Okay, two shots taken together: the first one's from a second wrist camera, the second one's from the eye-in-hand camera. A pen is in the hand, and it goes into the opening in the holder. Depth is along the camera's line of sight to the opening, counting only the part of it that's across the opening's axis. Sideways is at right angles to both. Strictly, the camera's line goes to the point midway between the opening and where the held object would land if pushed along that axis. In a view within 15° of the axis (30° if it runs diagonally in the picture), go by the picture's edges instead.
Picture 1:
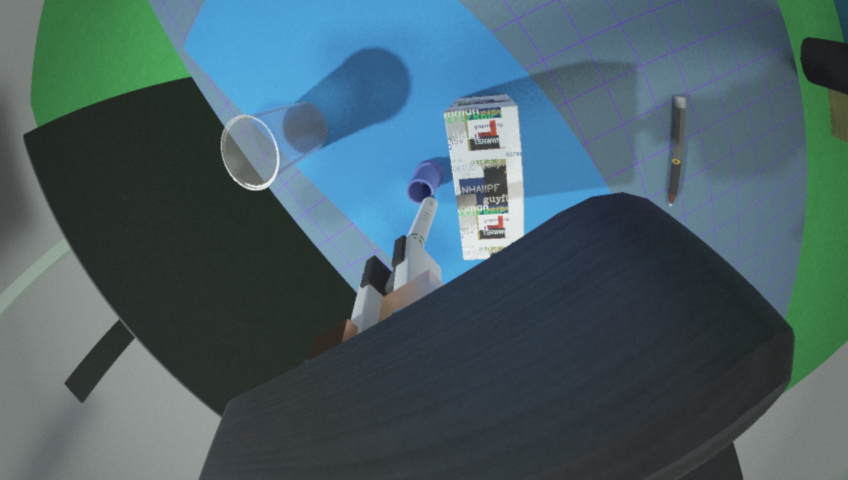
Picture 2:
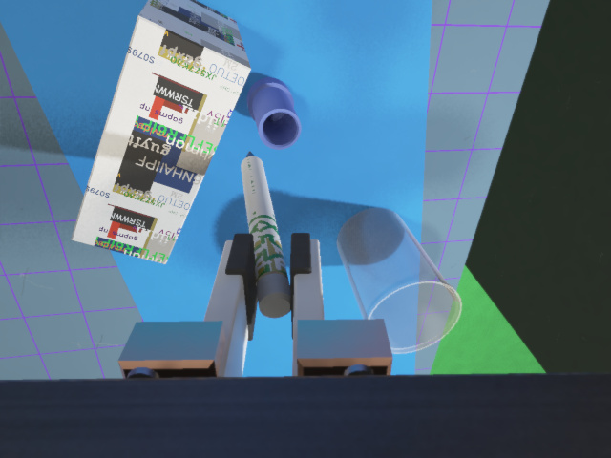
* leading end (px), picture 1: (433, 195)
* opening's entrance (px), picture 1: (419, 192)
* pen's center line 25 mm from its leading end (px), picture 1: (426, 212)
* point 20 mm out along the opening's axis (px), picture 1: (414, 204)
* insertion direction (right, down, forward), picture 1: [0.18, -0.52, 0.84]
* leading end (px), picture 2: (249, 152)
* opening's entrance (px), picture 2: (279, 129)
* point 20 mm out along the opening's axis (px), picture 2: (286, 147)
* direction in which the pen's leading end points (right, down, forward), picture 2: [-0.17, -0.56, 0.81]
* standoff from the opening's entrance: 24 mm
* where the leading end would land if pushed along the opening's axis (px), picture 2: (245, 130)
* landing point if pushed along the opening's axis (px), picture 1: (438, 181)
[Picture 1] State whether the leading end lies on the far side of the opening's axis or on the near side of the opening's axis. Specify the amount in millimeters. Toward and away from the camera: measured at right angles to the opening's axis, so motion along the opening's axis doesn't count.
14 mm to the near side
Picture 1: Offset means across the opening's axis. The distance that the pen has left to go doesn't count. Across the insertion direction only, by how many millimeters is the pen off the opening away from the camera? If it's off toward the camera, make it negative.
-14 mm
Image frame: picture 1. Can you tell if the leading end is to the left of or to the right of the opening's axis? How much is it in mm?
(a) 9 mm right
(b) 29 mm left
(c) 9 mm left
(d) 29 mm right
a
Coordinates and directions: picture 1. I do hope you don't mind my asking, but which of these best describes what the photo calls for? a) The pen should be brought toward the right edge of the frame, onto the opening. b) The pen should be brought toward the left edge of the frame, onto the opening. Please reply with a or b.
b
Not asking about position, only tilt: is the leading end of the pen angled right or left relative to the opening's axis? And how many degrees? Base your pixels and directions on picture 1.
0.4 degrees left
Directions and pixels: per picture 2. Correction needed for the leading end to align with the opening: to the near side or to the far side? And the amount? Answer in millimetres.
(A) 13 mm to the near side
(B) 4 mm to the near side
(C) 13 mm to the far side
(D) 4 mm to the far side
D
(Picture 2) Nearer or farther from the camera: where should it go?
farther
